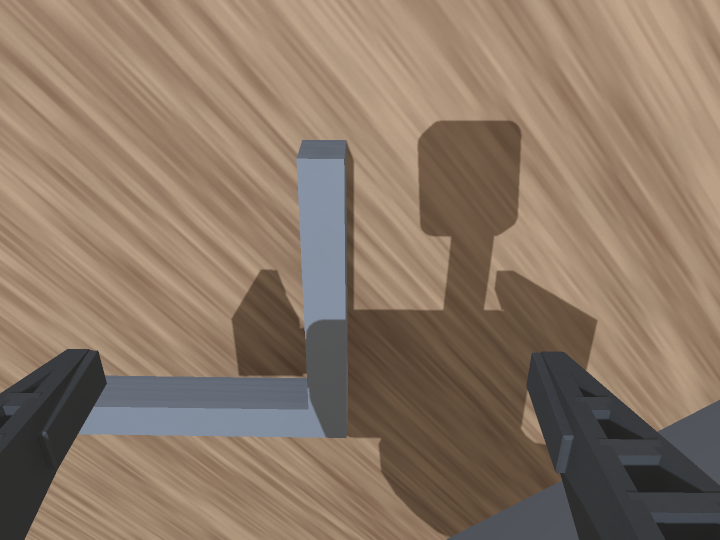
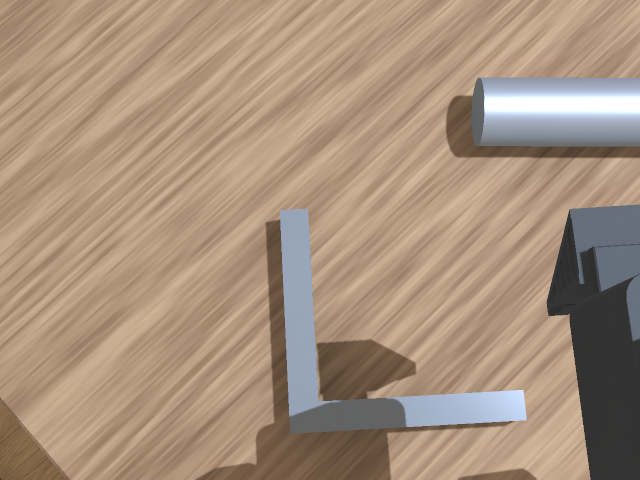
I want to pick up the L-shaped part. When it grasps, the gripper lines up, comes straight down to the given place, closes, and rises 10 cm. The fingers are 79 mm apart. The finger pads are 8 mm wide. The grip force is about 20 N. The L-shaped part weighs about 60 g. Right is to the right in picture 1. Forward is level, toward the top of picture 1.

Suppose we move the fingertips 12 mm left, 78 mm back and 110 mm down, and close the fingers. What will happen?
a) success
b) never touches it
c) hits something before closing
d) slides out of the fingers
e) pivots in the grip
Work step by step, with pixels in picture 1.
Open fingertips: (217, 348) and (412, 349)
Their height above the table: 7 mm
Way in: clear.
The fingers overlap it by 13 mm from their tips.
Width at the pads: 15 mm
Once gripped, the pads press on it head-on.
Weight: about 60 g
Center of mass: (260, 352), 26 mm horizontally from the middle of where it's gripped
The pads can hold that.
Answer: a
